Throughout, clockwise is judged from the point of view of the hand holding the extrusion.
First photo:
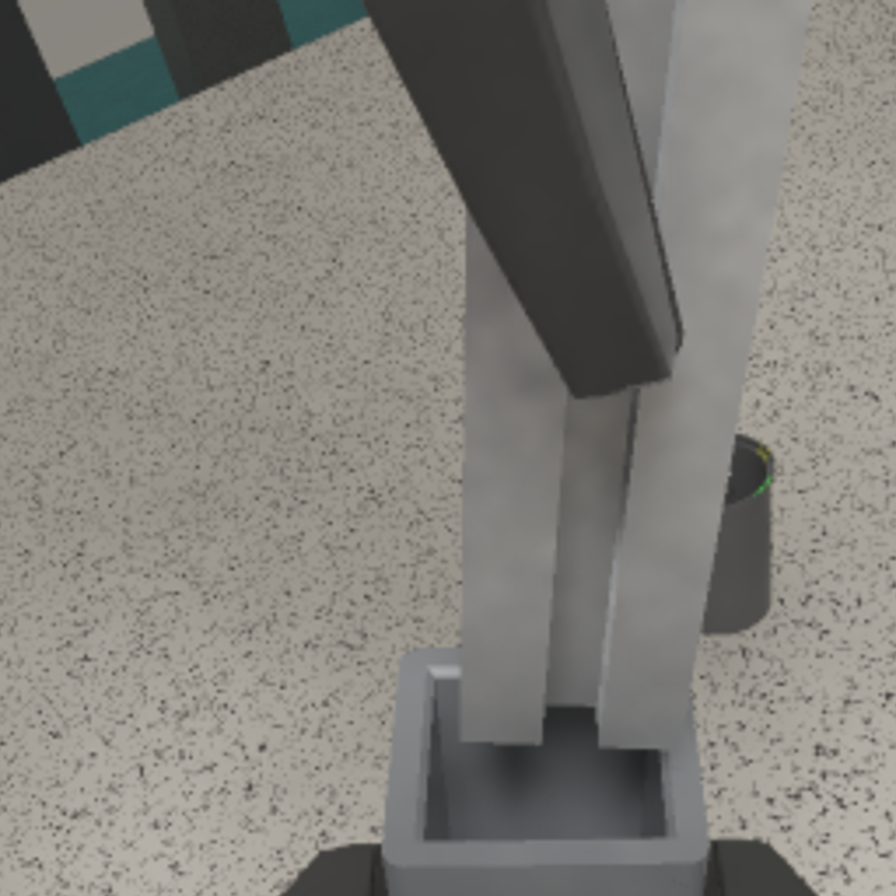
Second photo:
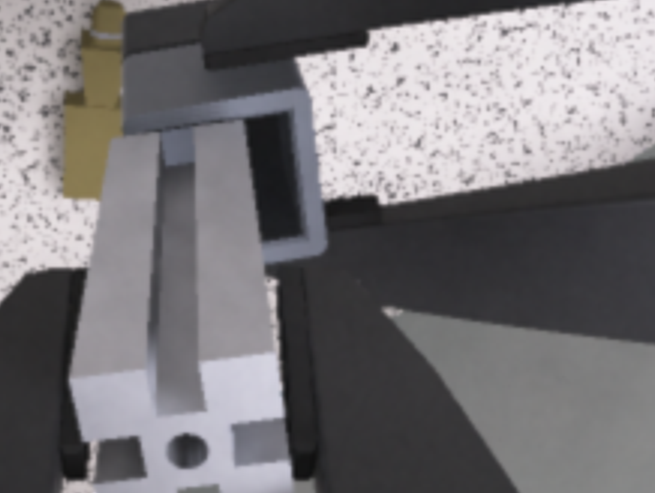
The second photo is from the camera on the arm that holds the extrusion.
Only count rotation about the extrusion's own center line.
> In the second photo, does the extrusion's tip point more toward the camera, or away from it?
Away
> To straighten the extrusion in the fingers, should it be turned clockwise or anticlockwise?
Clockwise
